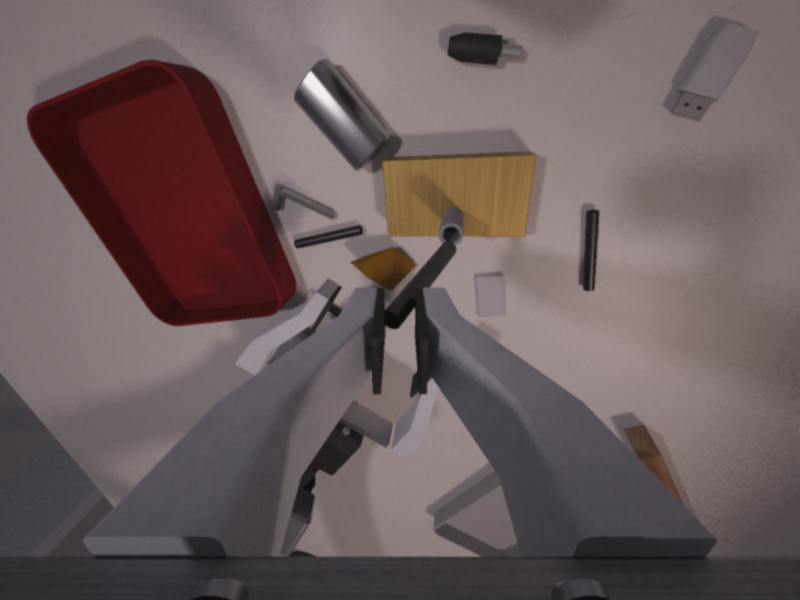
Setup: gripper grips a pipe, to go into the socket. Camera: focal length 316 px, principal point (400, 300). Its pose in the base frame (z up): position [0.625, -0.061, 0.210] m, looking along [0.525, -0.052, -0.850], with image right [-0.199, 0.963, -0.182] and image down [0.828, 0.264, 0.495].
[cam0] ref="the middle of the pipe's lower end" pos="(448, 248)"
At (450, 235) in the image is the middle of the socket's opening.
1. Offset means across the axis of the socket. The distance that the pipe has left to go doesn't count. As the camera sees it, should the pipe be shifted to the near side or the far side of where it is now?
the far side
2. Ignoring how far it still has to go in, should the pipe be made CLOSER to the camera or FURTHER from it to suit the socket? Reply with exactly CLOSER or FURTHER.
FURTHER
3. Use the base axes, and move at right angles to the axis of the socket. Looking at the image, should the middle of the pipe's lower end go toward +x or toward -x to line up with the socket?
+x
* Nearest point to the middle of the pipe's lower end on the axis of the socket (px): (447, 256)
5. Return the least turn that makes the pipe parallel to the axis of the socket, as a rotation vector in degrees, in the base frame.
[-15, -9, 0]
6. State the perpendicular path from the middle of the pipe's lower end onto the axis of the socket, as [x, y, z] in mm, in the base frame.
[3.3, 0.5, 0.0]
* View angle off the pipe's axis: 31°
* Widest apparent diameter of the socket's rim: 17 px
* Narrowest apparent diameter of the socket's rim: 16 px
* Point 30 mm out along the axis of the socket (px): (447, 257)
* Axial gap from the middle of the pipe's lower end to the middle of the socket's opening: 28.4 mm
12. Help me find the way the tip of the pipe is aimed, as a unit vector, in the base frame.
[-0.15, 0.25, -0.96]
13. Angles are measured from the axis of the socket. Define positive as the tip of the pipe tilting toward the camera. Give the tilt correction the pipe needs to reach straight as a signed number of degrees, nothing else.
-7
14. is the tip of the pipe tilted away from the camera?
no
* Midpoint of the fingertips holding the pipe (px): (400, 312)
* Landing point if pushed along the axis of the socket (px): (451, 228)
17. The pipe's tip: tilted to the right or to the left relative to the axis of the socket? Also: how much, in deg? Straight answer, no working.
16° right
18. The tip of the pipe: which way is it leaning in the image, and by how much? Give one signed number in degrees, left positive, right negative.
-16°
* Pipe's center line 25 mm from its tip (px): (425, 277)
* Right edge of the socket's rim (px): (459, 236)
